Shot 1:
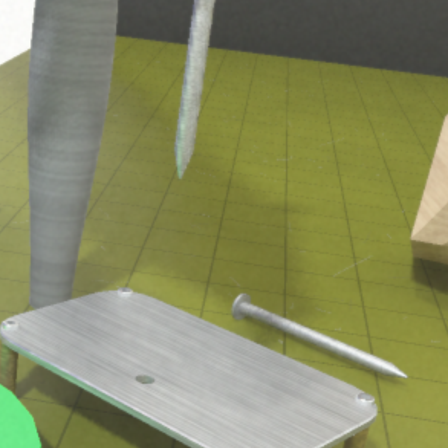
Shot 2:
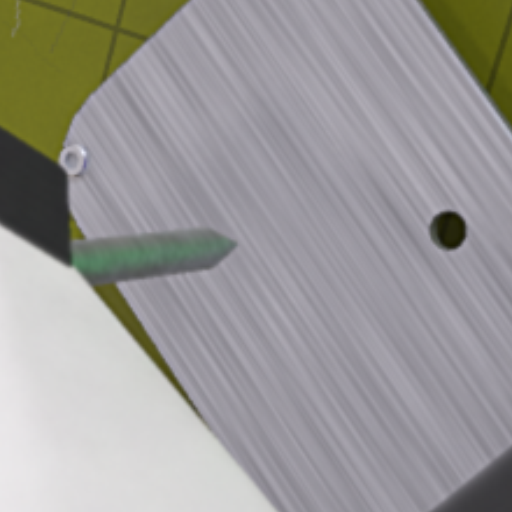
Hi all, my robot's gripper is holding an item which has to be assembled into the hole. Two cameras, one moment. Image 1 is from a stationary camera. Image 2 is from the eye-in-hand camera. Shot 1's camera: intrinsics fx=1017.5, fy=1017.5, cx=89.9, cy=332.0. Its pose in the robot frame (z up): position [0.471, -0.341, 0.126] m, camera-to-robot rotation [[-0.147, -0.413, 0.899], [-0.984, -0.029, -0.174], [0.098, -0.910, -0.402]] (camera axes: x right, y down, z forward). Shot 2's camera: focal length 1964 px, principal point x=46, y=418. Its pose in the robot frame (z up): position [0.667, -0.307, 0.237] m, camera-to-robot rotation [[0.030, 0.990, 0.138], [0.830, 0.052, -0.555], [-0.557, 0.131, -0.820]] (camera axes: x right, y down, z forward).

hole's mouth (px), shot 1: x=145, y=379
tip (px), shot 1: x=180, y=178
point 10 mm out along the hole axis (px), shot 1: x=150, y=340
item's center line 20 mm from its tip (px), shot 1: x=193, y=83
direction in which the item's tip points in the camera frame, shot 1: [-0.10, 0.91, 0.40]
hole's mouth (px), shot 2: x=448, y=230
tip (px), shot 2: x=235, y=244
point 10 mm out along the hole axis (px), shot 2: x=413, y=235
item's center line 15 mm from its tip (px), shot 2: x=155, y=254
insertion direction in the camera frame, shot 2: [0.56, -0.13, 0.82]
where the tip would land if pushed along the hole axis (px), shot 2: x=436, y=220
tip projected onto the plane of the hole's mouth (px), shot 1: x=152, y=382
